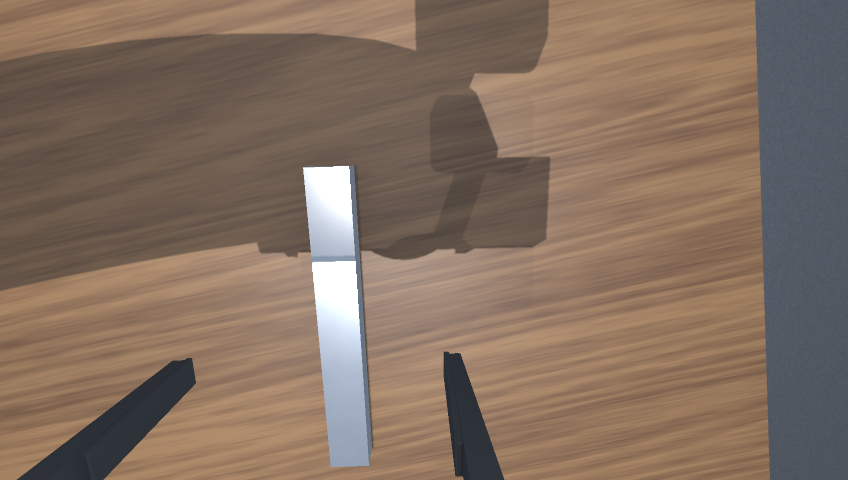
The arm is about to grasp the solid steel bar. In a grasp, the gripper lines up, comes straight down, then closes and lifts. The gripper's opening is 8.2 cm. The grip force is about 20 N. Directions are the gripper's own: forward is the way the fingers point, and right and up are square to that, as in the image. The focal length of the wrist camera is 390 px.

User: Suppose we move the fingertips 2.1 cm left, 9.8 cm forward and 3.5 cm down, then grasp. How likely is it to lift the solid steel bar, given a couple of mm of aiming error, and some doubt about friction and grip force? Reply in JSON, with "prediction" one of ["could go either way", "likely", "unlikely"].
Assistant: {"prediction": "could go either way"}

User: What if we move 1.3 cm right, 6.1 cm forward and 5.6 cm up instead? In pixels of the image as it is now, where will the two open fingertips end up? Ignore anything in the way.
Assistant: (281, 183) and (462, 179)

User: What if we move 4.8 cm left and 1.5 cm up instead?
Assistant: (35, 331) and (293, 325)

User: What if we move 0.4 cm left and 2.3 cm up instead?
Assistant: (172, 305) and (431, 298)
